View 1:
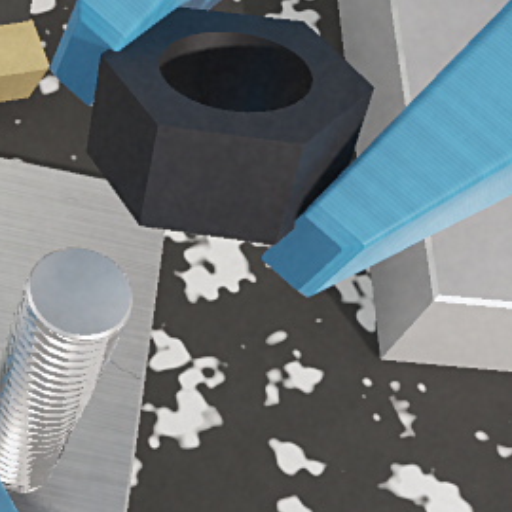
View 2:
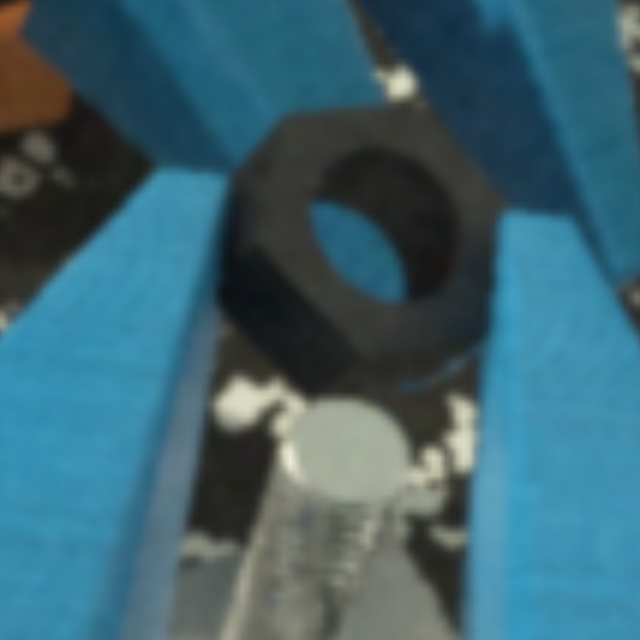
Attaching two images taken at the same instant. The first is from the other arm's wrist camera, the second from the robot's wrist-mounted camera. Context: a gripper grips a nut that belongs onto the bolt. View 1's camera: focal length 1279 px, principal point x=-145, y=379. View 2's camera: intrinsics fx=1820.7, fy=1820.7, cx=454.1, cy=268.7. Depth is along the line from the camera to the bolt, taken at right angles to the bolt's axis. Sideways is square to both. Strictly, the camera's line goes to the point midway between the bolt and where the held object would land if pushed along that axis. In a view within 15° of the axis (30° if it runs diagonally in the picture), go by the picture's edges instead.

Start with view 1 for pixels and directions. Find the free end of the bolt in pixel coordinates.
x=80, y=291
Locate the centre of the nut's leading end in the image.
x=211, y=171
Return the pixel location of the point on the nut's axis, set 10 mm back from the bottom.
x=234, y=72
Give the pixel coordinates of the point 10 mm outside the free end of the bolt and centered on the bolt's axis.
x=100, y=240
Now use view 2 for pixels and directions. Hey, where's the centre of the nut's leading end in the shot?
x=332, y=276
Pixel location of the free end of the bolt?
x=348, y=450
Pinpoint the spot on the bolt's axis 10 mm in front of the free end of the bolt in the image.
x=372, y=387
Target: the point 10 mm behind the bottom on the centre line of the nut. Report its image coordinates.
x=388, y=224
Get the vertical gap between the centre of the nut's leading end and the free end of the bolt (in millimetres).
26.0
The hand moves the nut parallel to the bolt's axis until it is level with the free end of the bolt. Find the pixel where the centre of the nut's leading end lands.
x=275, y=456
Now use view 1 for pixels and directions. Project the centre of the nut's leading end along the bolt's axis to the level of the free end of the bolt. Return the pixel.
x=138, y=316
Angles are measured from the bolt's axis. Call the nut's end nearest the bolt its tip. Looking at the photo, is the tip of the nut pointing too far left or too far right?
It's pointing too far right.
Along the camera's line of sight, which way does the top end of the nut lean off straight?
Away from the camera
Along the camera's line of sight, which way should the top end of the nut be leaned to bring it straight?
Toward the camera
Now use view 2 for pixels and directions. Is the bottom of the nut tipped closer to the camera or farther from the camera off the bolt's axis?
farther
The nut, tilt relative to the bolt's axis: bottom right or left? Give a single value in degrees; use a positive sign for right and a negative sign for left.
-17
